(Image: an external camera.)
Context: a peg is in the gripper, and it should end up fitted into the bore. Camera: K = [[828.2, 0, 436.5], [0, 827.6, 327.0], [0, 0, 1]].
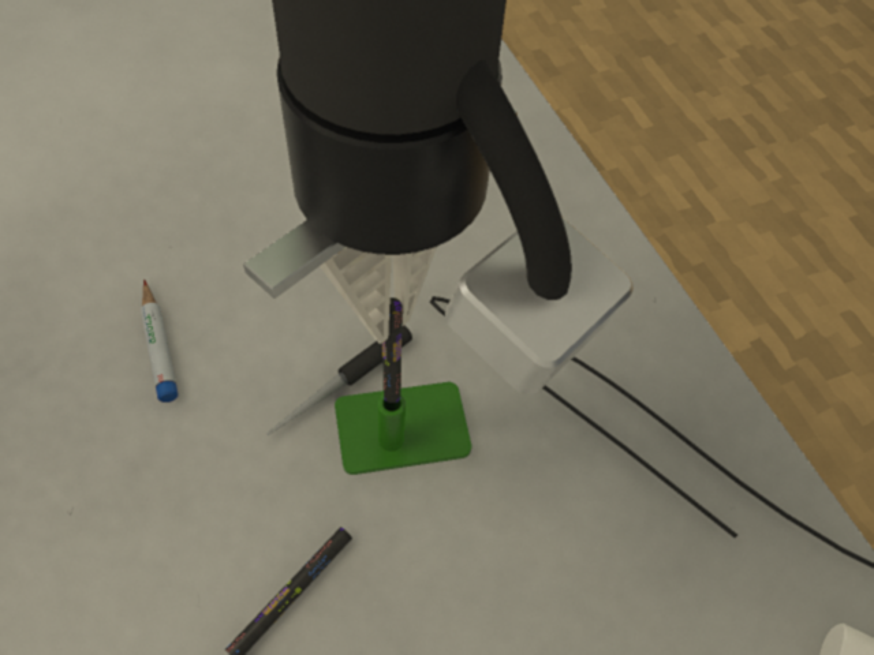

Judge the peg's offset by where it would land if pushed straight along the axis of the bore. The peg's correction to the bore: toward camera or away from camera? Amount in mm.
Toward camera, 1.9 mm.
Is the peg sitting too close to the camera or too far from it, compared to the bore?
Too far
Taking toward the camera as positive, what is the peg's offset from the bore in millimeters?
-1.9 mm
